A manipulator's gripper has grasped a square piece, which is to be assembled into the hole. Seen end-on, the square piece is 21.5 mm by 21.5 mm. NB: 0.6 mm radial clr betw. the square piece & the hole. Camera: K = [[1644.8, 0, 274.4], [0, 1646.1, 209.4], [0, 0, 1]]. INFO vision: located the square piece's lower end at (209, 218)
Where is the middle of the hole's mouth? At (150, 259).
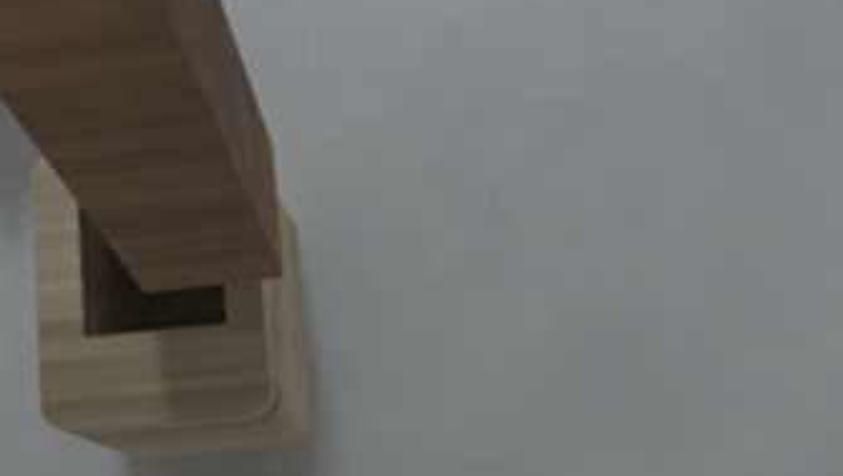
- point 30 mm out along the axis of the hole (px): (105, 217)
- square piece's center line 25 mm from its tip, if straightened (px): (177, 178)
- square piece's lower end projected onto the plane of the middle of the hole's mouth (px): (215, 225)
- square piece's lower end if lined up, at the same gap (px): (143, 252)

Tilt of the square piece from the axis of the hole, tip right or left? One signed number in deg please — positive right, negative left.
-0.7

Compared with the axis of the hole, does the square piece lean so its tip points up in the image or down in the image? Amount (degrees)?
5.4 degrees down

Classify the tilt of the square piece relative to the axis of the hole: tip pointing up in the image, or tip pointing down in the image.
down

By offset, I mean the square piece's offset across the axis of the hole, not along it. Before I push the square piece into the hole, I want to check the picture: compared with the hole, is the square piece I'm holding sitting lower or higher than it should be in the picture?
higher

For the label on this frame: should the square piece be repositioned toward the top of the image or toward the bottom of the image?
Bottom
